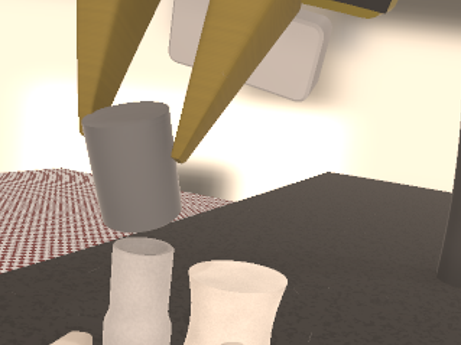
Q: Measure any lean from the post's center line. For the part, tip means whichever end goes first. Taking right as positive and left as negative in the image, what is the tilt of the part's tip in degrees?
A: 13°
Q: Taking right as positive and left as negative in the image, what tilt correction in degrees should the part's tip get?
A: -13°
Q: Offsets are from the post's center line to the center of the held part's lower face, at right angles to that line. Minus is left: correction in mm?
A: 1 mm
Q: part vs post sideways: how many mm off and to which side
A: 1 mm, left
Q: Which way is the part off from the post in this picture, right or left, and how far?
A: Left, 1 mm
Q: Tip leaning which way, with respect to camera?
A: Away from the camera.
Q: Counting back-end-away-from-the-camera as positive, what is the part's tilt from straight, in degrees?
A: -16 degrees
